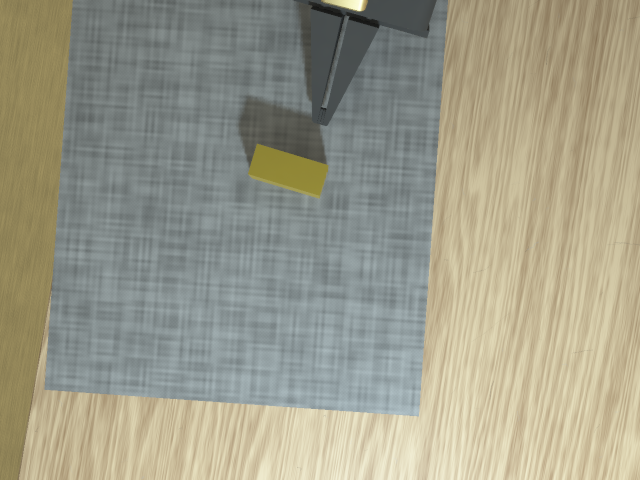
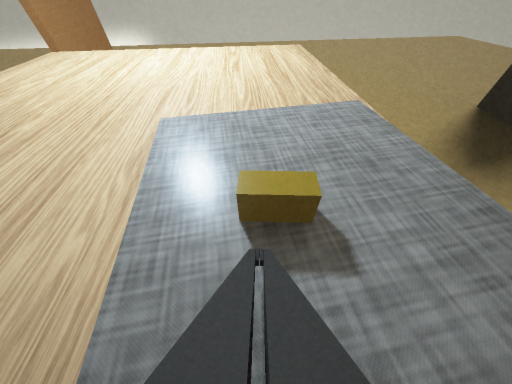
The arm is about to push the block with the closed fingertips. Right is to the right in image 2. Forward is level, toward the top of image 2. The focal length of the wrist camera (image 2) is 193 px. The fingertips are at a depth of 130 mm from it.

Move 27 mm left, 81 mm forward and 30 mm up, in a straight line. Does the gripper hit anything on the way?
Yes.
